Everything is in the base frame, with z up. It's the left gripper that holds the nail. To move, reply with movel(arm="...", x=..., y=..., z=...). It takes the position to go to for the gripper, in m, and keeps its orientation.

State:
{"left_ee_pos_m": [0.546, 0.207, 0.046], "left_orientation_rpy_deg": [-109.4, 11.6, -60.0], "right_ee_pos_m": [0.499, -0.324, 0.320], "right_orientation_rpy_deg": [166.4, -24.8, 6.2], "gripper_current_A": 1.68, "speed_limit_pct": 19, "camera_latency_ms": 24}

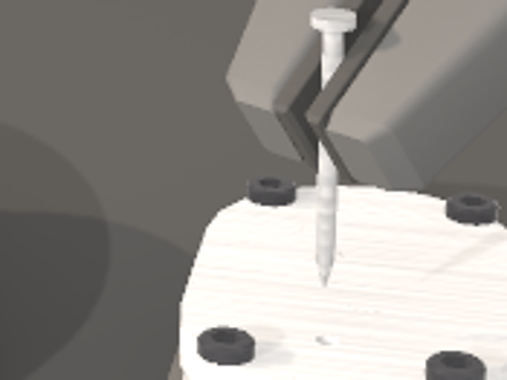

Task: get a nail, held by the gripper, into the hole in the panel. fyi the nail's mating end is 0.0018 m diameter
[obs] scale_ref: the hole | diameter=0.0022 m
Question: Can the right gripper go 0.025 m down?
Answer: movel(arm="right", x=0.499, y=-0.324, z=0.295)
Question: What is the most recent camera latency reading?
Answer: 24 ms
